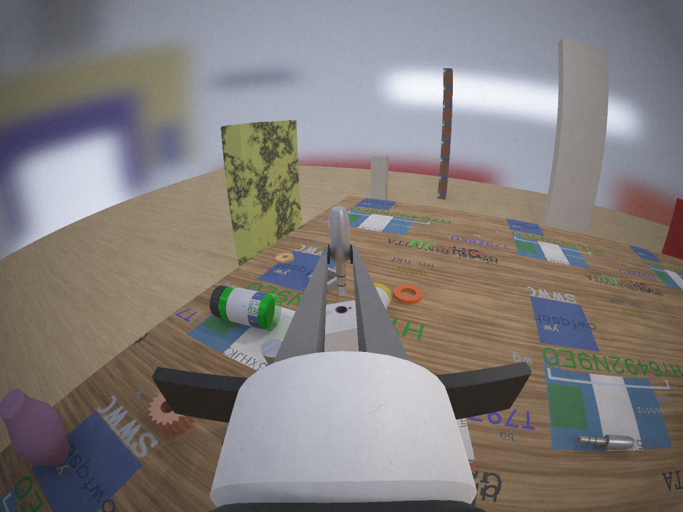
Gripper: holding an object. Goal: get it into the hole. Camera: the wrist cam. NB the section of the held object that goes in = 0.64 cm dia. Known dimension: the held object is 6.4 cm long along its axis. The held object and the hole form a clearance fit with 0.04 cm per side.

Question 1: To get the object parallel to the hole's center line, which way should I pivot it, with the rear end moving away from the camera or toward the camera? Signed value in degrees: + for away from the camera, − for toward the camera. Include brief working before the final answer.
If it were straight, the object would be seen about 56° from end-on
It's seen about 53° from end-on
Its rear end leans 56 - 53 = 3° toward the camera, so its leading end points away from the camera
=> 3

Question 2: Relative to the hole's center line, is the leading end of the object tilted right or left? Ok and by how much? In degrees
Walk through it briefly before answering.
Leading end at [341, 294]
50 mm back along its center line: [339, 229]
If it were straight, that would be at [341, 227]
The difference has a component of 2.0 px left
At about 1.62 px/mm, that's 2.0 / 1.62 = 1.2 mm
Its rear end leans asin(1.2 / 50) = 1° that way, so its leading end points right
=> right, 1°
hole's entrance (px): [341, 309]
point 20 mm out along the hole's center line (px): [341, 286]
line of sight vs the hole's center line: 53°
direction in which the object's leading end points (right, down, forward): [0.04, 0.87, 0.49]

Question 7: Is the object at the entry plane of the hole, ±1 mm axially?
no
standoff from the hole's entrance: 10.8 mm
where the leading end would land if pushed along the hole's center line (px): [342, 306]
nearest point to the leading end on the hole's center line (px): [341, 297]
